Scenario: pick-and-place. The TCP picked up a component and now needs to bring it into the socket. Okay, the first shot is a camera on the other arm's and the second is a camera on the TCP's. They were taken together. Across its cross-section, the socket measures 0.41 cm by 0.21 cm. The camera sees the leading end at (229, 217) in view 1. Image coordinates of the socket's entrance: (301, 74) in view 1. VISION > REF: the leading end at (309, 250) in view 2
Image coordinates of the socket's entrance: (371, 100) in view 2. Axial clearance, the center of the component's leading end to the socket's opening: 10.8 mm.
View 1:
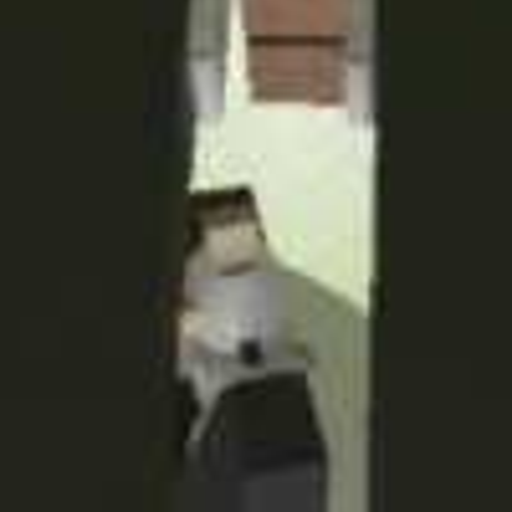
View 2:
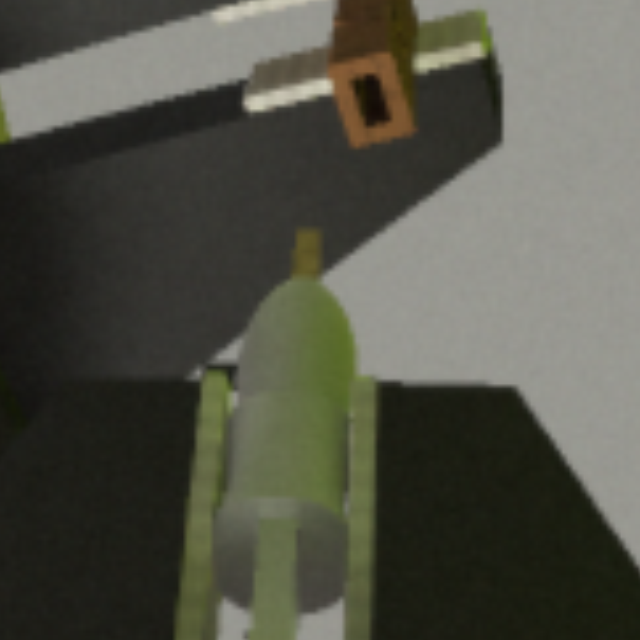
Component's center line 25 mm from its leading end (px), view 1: (239, 344)
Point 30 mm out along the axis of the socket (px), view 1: (311, 259)
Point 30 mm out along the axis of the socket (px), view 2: (355, 318)
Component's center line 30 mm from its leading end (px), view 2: (282, 538)
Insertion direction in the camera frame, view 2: [0.00, -0.64, 0.77]
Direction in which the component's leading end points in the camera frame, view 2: [-0.01, -0.67, 0.75]
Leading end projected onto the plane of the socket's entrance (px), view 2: (317, 179)
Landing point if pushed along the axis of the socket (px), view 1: (218, 145)
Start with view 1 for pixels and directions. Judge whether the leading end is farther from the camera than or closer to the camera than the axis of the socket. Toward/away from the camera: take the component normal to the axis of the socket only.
Closer
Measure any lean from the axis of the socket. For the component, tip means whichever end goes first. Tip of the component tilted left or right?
Right
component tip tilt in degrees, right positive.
2.0
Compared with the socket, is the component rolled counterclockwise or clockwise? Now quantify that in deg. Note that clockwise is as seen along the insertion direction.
Clockwise, 17.0°
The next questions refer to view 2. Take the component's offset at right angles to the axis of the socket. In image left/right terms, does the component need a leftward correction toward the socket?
No
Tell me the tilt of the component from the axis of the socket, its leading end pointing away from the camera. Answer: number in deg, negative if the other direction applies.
-1.9
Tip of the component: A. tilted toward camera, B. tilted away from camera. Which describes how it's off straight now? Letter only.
A
